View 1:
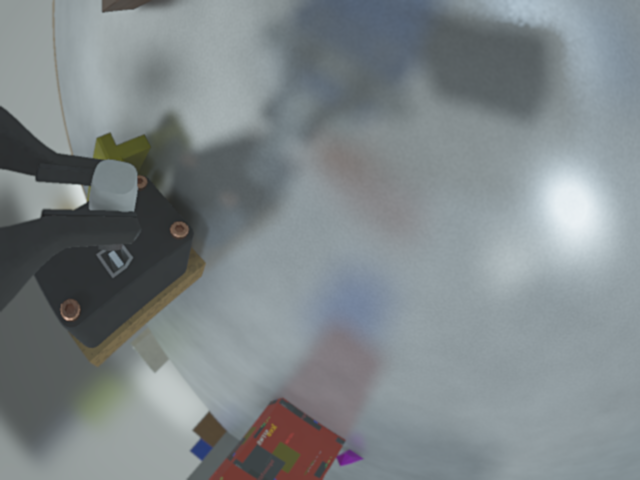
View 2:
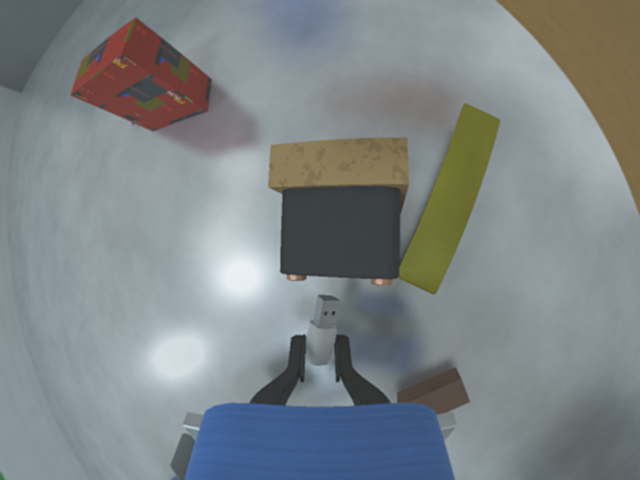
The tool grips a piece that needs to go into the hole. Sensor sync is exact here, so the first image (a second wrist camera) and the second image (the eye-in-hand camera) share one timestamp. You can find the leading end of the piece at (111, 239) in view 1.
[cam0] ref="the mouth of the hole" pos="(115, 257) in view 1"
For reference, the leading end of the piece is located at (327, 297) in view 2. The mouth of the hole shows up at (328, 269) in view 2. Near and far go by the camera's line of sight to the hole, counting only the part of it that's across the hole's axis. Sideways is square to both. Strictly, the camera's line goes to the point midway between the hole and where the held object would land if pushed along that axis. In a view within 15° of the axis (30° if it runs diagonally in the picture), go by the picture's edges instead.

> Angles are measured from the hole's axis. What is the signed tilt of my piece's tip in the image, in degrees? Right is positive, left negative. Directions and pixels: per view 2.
7.4°

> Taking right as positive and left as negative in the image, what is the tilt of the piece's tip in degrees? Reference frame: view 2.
7.4°

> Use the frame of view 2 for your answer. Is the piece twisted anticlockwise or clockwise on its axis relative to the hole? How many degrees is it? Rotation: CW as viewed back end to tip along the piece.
41.5° clockwise

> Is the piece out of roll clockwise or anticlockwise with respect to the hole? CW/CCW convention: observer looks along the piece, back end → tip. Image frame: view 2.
clockwise

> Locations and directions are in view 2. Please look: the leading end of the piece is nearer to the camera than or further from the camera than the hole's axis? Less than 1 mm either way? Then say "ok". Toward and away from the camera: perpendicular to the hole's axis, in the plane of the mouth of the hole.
ok

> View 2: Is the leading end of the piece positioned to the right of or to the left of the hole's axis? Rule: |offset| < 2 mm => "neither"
neither

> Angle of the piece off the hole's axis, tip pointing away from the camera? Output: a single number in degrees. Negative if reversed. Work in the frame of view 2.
-4.6

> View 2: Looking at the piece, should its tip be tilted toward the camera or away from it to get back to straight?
away
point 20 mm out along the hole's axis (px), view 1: (108, 222)
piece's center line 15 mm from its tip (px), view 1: (112, 212)
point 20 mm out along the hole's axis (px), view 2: (326, 317)
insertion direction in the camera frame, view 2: [0.03, -1.00, 0.02]
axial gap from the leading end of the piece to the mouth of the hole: 1.13 cm
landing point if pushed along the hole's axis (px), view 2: (328, 269)
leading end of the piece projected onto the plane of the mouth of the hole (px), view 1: (115, 257)
